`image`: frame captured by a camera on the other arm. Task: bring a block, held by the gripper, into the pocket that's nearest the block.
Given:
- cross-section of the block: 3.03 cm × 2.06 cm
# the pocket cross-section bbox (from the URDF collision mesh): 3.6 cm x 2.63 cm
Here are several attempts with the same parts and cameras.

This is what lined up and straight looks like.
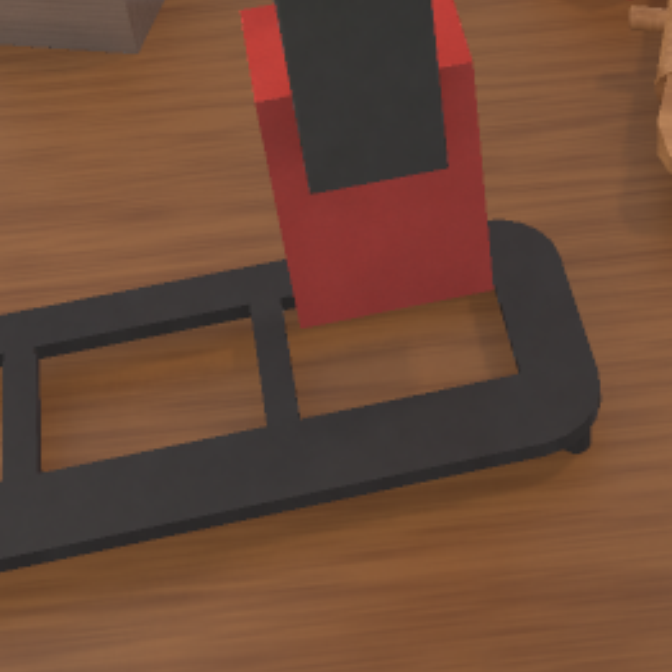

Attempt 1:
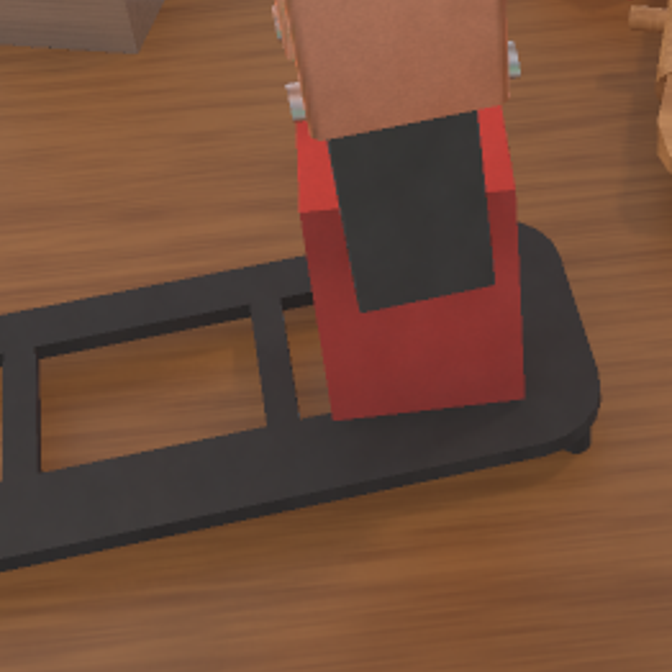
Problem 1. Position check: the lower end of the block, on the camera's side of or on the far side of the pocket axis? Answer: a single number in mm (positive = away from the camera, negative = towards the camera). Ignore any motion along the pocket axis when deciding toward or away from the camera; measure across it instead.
-7.5
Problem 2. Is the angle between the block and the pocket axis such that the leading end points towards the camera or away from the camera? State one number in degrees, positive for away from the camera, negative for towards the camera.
0.5
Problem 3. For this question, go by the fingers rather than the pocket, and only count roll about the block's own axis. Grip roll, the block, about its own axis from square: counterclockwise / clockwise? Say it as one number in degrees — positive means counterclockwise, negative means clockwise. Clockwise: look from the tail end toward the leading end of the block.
-5.6
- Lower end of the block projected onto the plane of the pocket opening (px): (424, 366)
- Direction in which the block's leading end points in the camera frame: [0.04, 0.75, 0.66]

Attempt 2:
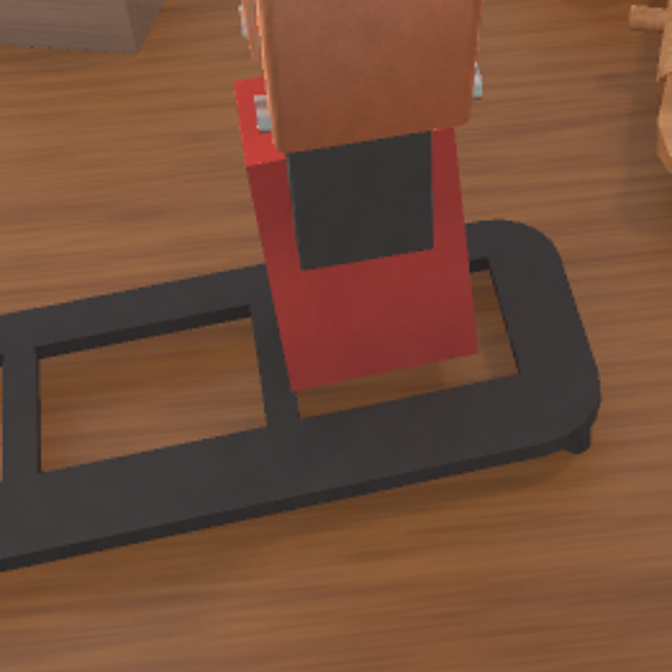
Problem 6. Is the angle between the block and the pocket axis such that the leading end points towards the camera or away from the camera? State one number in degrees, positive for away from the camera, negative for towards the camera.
-3.9
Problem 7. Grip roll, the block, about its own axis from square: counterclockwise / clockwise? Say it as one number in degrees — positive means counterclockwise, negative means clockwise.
0.1
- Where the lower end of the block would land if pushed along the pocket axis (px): (377, 337)
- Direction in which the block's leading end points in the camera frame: [0.07, 0.80, 0.60]
